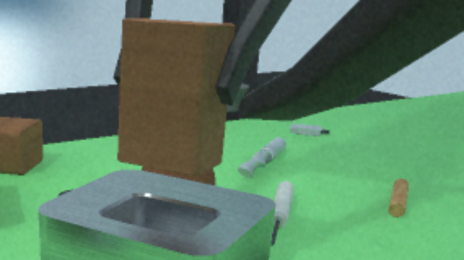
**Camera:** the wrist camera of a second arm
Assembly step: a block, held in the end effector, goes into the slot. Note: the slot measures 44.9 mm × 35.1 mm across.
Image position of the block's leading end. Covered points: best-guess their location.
(169, 161)

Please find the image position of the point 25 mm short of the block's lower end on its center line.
(173, 105)

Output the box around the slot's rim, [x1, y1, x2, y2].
[96, 191, 222, 237]

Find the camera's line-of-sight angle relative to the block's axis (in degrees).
76 degrees

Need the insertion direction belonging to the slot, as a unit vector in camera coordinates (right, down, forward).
[-0.02, 0.92, 0.39]

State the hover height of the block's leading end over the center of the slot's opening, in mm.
20.9 mm

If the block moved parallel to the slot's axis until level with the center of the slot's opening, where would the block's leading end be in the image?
(168, 205)

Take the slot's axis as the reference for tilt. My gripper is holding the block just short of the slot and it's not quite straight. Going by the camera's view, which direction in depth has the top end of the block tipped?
Away from the camera

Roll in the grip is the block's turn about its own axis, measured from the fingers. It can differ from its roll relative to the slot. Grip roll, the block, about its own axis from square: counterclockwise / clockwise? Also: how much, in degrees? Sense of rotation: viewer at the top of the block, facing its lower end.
clockwise, 4 degrees

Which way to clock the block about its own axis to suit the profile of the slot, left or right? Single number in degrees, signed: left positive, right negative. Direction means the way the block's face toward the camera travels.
2

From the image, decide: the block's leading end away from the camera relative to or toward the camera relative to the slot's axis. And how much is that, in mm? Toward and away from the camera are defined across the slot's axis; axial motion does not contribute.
away, 9.2 mm
